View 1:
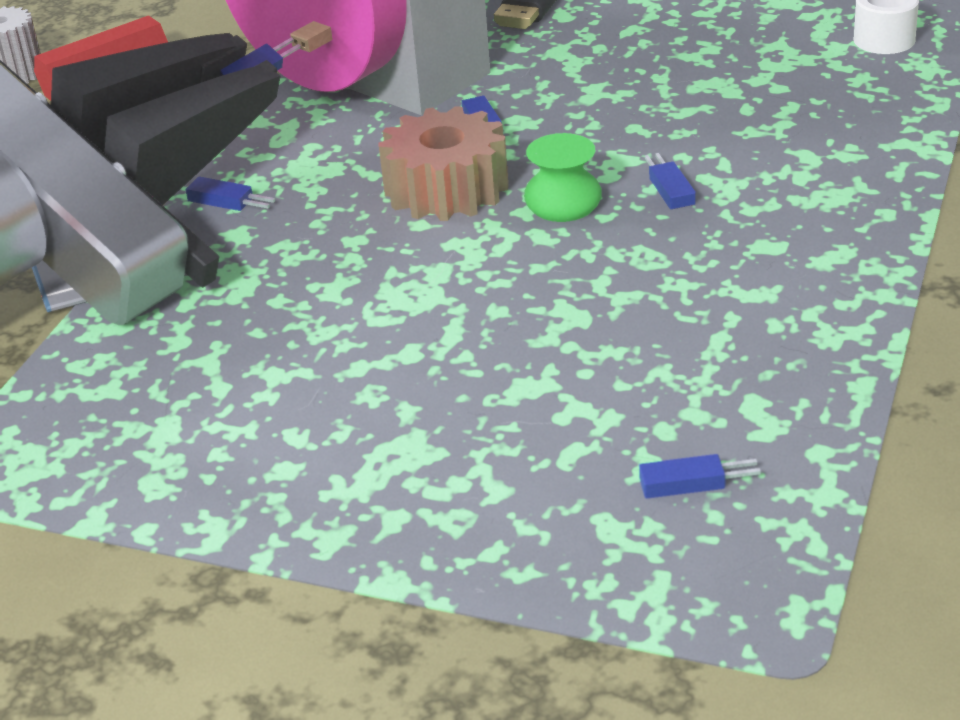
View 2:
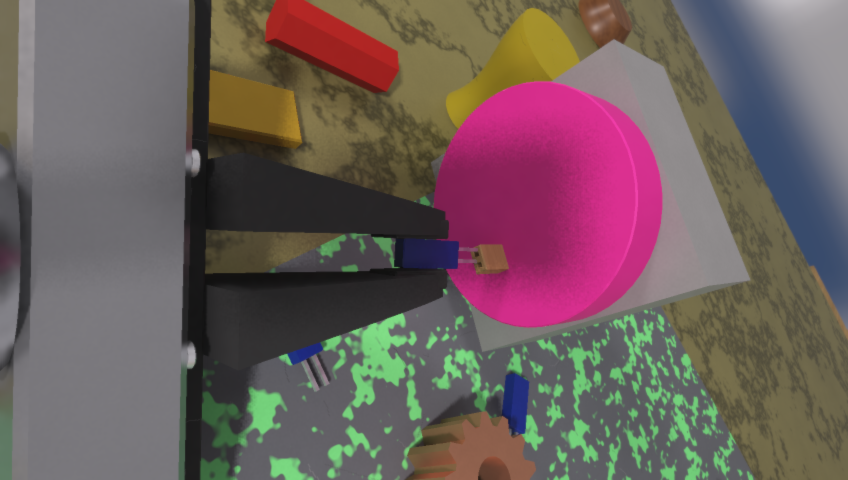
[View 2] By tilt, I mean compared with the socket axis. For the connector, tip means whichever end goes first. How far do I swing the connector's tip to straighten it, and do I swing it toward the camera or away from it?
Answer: 6°, away from the camera

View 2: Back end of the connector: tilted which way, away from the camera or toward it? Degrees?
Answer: Away from the camera, 6°

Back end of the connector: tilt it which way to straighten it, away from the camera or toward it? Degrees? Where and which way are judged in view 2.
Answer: Toward the camera, 6°

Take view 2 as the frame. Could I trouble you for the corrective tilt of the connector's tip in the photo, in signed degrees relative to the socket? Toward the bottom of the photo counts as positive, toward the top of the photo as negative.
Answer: -2°

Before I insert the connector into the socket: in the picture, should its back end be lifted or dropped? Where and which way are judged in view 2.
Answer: Dropped

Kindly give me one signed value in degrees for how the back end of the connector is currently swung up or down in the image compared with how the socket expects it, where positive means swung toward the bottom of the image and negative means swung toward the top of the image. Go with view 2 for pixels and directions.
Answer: -2°

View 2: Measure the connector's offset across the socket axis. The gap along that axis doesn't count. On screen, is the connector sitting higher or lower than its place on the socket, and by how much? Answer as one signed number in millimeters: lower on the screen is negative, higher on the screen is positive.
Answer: +1.2 mm

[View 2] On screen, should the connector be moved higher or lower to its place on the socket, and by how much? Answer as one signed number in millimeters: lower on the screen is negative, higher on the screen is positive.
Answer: -1.2 mm

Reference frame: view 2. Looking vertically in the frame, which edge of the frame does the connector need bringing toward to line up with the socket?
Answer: The bottom edge

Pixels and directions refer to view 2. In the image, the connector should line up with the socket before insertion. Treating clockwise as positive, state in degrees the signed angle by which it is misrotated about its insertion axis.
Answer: +23°

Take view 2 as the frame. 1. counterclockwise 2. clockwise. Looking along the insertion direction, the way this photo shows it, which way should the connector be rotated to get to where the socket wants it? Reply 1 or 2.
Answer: 1

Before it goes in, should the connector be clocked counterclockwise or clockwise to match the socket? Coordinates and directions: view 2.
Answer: counterclockwise
